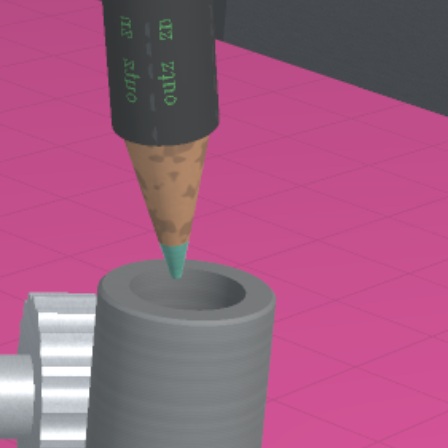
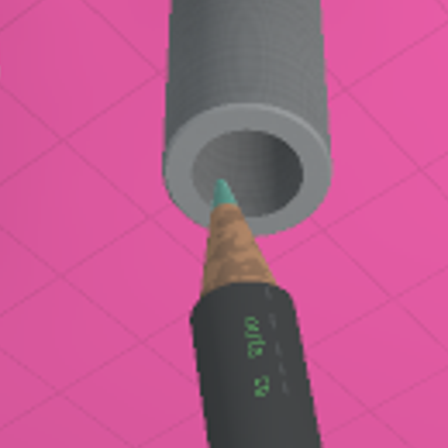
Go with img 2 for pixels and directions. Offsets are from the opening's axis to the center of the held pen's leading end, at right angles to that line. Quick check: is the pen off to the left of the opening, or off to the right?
It's off to the left.

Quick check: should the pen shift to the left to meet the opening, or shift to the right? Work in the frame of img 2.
It should shift to the right.

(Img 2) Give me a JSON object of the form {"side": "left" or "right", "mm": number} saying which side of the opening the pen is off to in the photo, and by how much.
{"side": "left", "mm": 2.8}

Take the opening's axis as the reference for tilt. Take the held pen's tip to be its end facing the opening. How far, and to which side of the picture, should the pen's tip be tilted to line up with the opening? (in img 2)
7° to the right

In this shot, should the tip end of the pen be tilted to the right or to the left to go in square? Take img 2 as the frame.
It should be tilted to the right.

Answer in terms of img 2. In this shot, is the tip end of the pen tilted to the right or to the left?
It's tilted to the left.

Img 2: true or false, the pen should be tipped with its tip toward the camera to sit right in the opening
false

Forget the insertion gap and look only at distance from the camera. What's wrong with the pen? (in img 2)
Too far from the camera.
